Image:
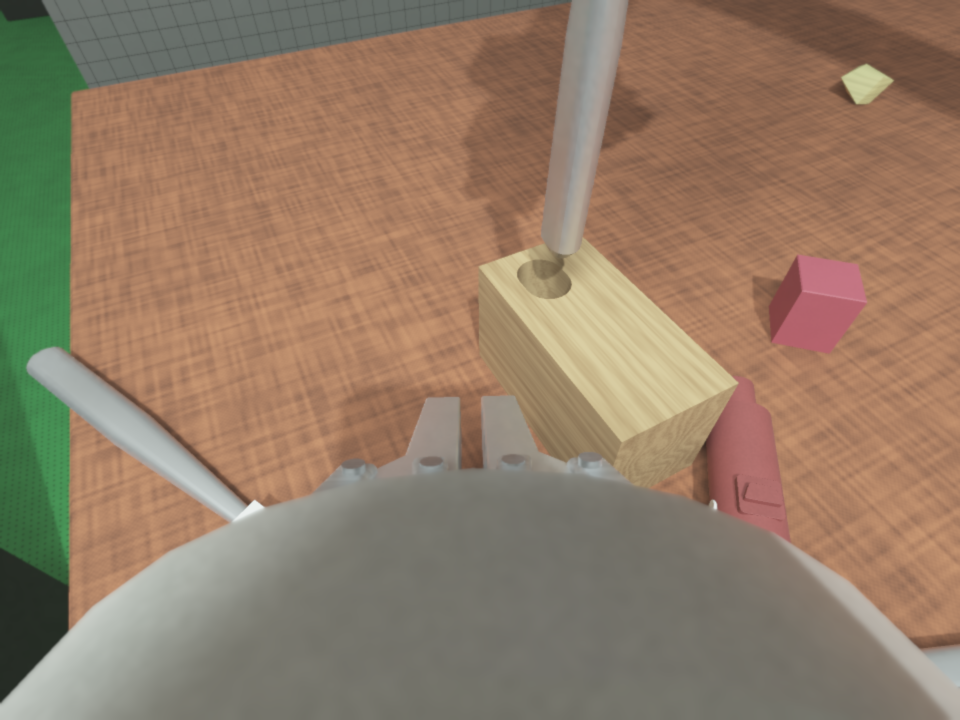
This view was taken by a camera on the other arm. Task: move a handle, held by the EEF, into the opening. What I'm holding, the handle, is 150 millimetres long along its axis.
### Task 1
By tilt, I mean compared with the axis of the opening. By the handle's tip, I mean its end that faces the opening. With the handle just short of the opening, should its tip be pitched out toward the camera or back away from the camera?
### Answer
Out toward the camera
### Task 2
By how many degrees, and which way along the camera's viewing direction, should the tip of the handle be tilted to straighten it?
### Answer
2° toward the camera
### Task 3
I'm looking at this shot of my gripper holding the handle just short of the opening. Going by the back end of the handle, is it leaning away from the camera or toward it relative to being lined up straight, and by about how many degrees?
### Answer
Toward the camera, 2°
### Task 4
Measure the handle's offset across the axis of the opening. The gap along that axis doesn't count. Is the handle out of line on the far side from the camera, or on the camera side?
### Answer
On the camera side, 2 mm.
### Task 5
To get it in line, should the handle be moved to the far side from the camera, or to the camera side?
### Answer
To the far side from the camera, 2 mm.
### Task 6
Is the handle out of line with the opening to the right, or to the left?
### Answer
right
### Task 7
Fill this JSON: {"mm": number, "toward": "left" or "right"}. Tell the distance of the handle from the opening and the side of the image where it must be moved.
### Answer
{"mm": 4, "toward": "left"}
